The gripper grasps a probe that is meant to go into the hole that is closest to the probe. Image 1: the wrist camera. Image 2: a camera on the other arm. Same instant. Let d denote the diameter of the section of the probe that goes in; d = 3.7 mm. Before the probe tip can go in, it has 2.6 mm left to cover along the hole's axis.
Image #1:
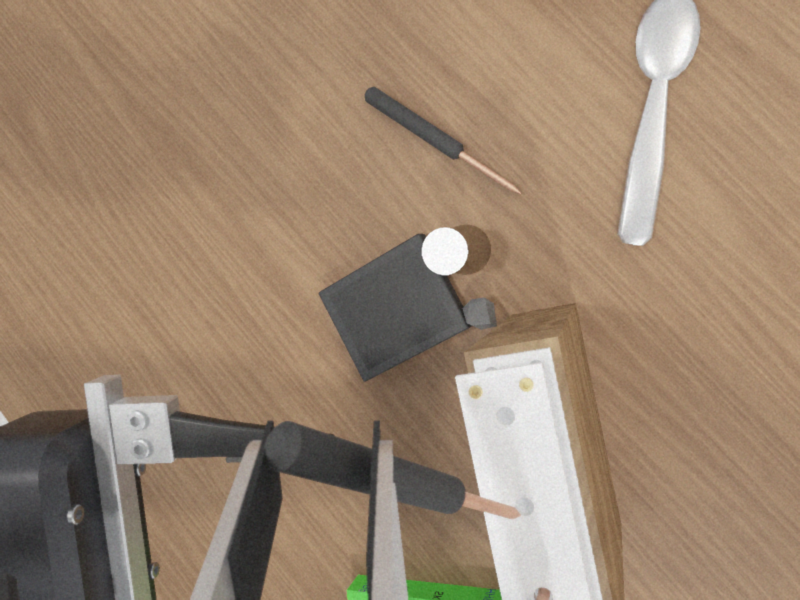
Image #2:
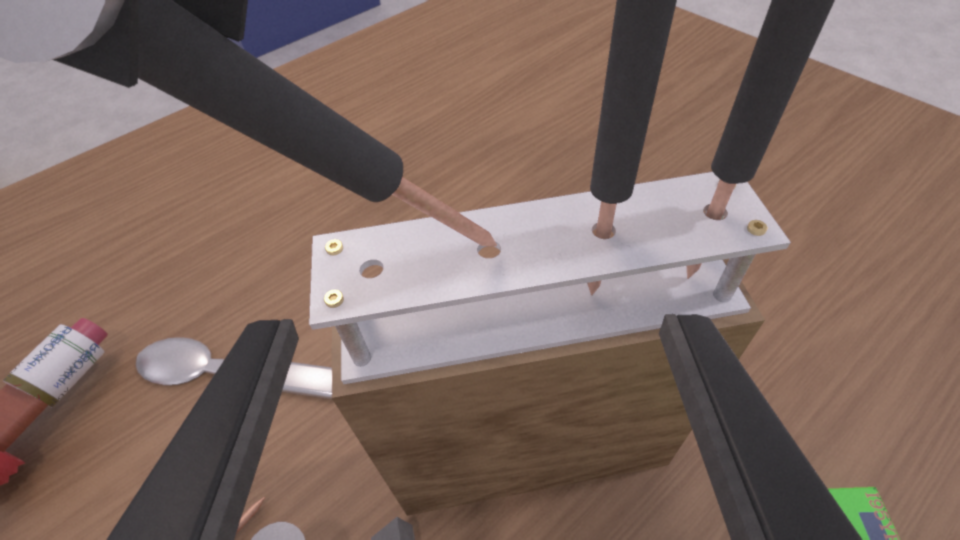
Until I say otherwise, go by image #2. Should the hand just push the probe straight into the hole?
No. Tilt the probe's rear end 28.1° right and 19.8° farther from the camera, pivoting on its leading end. Move the probe 2 mm left and 1 mm farther from the camera. Then slide it straight in.
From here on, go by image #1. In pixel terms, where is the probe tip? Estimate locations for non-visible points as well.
(520, 515)
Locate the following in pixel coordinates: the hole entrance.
(524, 506)
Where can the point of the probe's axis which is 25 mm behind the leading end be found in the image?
(479, 503)
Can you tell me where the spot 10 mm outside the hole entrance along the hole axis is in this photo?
(520, 520)
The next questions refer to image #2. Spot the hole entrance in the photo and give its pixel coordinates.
(489, 249)
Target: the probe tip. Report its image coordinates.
(496, 245)
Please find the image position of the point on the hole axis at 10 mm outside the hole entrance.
(487, 220)
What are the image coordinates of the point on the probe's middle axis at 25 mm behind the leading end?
(434, 208)
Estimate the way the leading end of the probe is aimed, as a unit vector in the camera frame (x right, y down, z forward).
[0.51, 0.25, 0.82]
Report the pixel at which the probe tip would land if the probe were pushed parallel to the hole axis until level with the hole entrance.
(496, 252)
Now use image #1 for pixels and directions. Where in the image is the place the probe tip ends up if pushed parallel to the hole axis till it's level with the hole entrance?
(521, 511)
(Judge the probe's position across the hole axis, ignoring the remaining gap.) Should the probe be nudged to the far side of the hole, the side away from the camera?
No
